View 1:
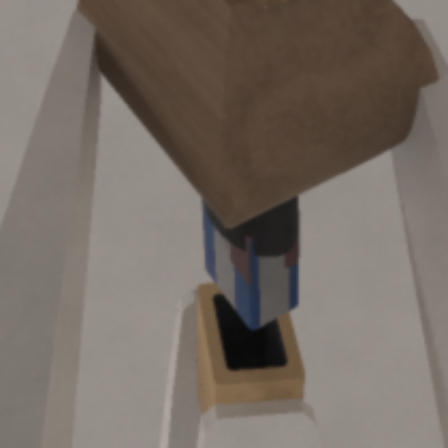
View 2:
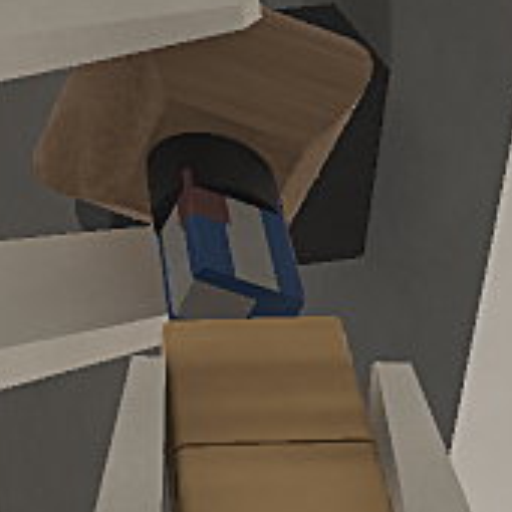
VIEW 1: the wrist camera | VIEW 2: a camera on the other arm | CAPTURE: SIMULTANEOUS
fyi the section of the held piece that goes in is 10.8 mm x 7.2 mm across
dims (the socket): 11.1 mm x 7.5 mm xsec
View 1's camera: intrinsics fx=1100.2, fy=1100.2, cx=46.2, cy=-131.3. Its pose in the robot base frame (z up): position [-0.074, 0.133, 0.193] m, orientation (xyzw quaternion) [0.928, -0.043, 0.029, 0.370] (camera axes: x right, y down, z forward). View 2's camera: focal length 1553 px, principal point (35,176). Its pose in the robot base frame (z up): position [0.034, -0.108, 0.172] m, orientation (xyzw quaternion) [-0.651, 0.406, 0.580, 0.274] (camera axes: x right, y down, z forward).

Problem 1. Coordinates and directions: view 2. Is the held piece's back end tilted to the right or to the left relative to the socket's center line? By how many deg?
0 deg
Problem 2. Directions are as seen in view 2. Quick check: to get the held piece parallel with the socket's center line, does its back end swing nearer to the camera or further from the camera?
Nearer
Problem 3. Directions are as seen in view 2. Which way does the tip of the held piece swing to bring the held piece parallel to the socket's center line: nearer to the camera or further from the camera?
Further
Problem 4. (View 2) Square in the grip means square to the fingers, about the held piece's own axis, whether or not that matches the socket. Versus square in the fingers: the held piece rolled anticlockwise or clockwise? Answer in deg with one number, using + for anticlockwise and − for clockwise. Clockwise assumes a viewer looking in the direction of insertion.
32
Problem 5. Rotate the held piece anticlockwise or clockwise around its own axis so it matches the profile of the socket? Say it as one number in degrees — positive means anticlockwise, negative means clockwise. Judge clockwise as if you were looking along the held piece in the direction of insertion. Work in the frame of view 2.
-23
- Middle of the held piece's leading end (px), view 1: (250,288)
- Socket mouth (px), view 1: (249,329)
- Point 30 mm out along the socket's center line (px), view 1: (254,165)
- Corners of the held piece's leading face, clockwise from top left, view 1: (205,270), (250,248), (297,306), (251,331)
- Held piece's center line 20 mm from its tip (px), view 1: (248,177)
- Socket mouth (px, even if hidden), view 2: (249,371)
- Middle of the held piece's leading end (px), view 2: (237,313)
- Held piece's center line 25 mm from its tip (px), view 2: (210,174)
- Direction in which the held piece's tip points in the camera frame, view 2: [0.00, 0.50, -0.86]
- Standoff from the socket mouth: 8.2 mm
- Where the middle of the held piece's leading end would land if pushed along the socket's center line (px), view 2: (248,371)
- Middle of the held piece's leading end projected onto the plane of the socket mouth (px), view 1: (249,329)
